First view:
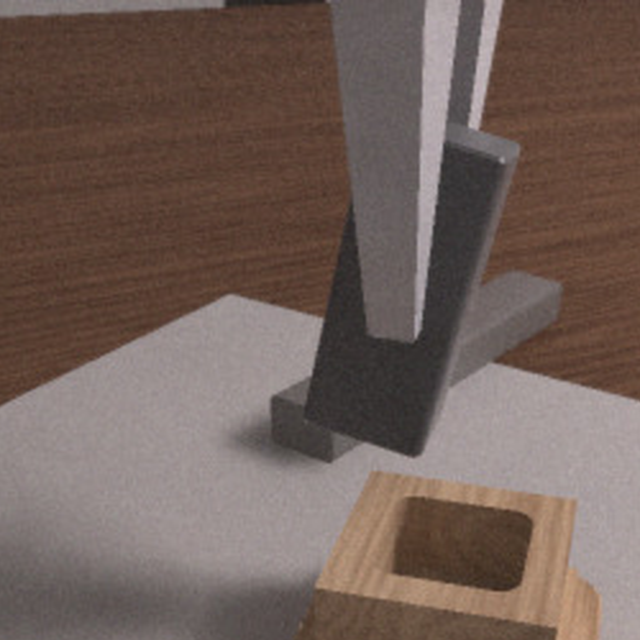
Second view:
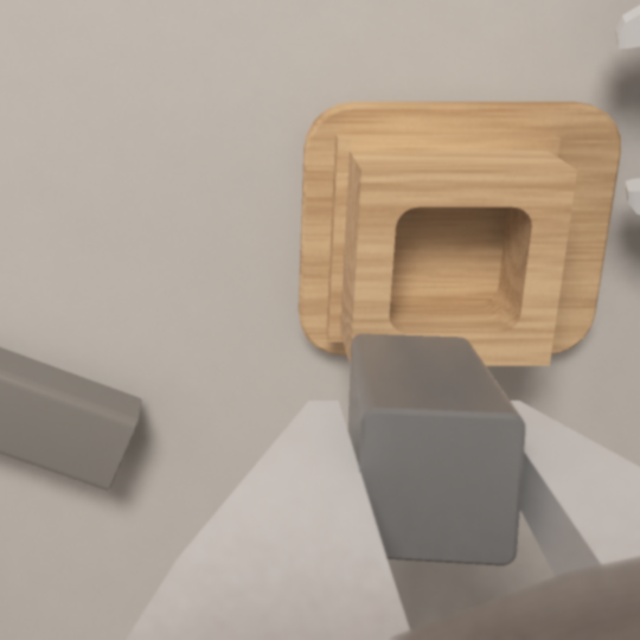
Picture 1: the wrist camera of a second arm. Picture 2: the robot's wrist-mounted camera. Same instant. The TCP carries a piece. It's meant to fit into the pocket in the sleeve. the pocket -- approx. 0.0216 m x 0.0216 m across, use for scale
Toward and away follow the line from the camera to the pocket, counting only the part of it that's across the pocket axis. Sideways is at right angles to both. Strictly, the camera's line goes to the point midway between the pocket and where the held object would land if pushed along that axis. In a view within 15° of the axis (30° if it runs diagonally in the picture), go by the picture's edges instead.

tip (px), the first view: (372, 420)
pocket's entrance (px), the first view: (455, 540)
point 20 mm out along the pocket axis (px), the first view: (466, 417)
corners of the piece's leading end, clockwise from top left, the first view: (333, 384), (436, 418), (416, 459), (303, 422)
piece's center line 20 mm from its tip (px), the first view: (407, 288)
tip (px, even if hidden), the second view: (408, 391)
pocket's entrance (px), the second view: (459, 271)
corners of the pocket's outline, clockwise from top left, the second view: (397, 207), (534, 207), (518, 333), (387, 333)
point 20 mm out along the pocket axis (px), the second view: (493, 319)
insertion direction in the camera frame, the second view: [0.00, -0.36, 0.93]
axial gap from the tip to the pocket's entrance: 12.7 mm
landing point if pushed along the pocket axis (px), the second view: (393, 357)
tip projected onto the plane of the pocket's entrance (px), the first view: (370, 493)

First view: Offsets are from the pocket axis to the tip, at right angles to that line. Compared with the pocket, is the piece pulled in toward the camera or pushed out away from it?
Pushed out

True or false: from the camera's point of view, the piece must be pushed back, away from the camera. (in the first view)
False

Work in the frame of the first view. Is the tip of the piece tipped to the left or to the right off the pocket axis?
left

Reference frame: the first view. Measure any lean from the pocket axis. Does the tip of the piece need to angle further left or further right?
Further right

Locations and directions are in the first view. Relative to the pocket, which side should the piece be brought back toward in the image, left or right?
Right

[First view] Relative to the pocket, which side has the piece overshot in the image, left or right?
Left

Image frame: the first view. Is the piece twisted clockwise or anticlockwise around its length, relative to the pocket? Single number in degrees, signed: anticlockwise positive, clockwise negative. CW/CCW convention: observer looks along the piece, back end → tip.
0

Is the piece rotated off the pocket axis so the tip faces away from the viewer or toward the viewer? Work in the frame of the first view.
toward

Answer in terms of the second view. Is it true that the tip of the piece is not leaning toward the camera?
Yes

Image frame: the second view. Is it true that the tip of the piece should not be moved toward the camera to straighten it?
No
